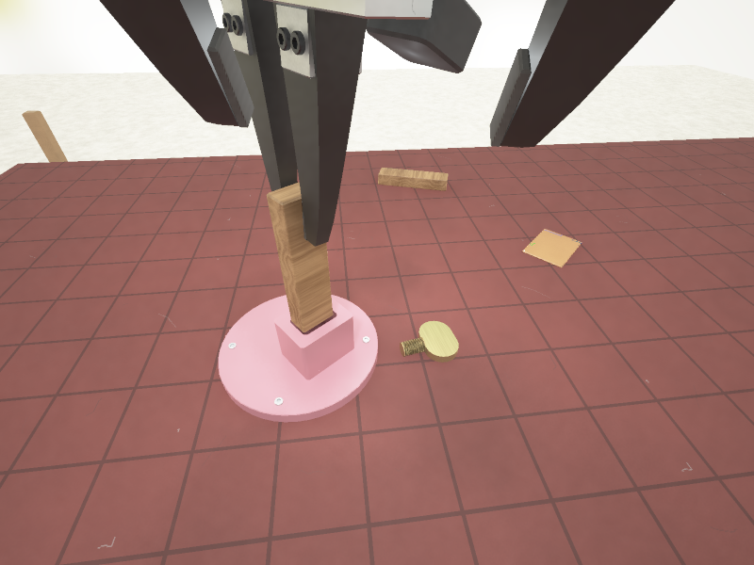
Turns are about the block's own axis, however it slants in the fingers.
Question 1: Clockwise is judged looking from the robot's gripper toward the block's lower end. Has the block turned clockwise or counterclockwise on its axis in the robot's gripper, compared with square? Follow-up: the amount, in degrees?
4° counterclockwise
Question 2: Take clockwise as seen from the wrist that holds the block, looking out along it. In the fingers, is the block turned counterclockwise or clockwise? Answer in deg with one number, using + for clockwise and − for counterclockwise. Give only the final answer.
-4
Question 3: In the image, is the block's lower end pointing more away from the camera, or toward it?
away
